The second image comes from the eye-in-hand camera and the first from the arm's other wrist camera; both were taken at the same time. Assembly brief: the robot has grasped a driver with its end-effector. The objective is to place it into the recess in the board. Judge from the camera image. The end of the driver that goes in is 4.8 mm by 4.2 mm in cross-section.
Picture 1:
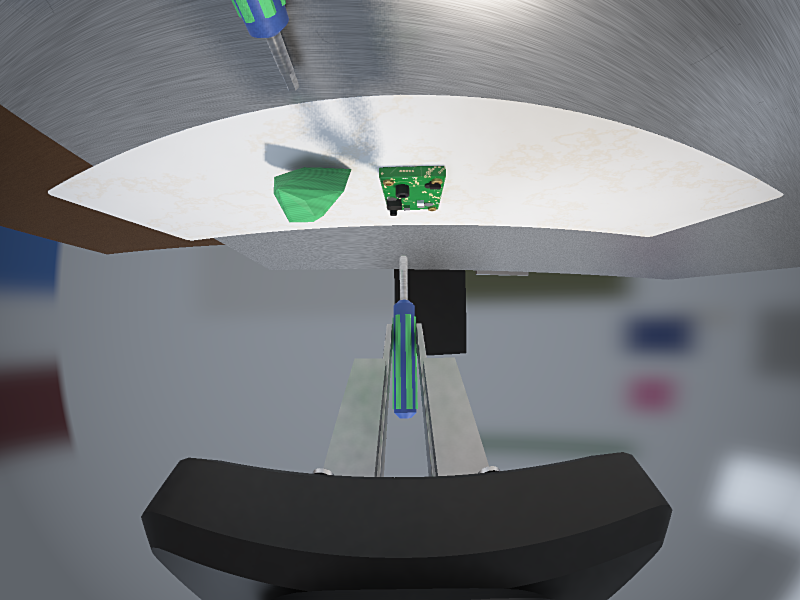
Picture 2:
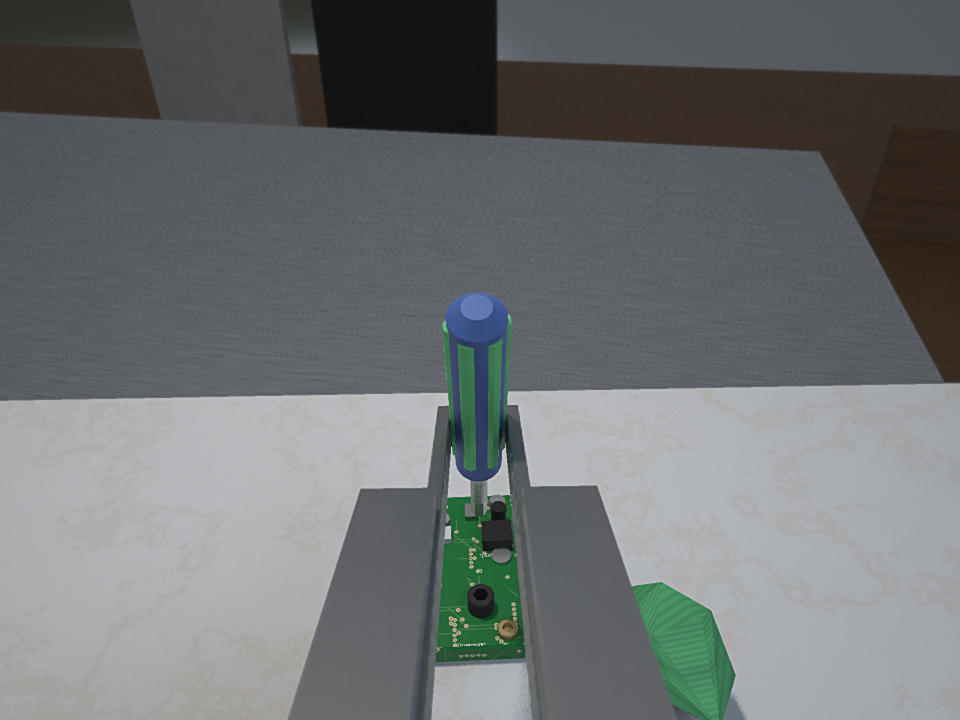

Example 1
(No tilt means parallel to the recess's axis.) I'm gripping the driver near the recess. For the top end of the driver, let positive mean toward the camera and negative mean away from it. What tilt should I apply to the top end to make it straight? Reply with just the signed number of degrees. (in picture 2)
-19
